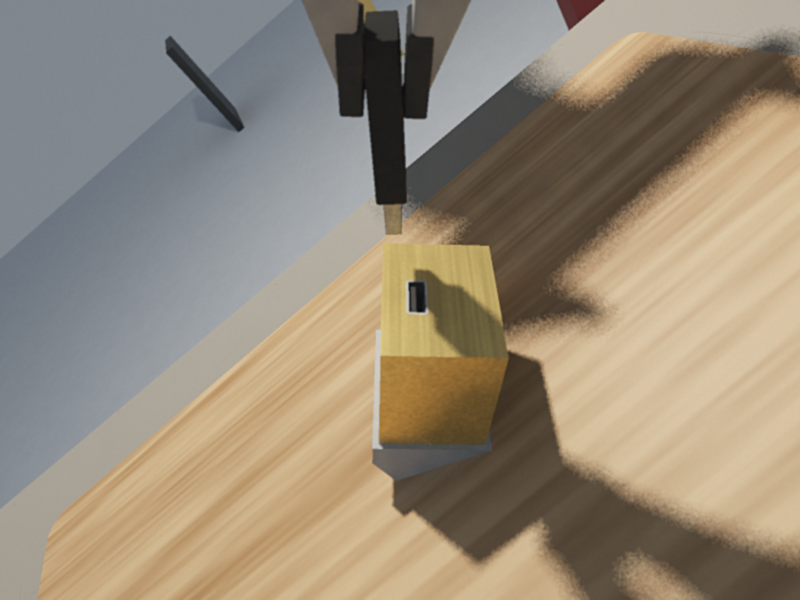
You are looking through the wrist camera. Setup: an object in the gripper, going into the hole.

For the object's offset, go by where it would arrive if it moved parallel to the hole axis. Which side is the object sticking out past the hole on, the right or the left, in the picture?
left
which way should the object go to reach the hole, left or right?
right
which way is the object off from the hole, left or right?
left
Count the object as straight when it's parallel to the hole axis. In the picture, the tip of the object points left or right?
right
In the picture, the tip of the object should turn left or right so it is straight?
left
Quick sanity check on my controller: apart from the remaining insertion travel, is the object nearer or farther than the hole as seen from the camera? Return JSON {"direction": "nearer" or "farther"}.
{"direction": "farther"}
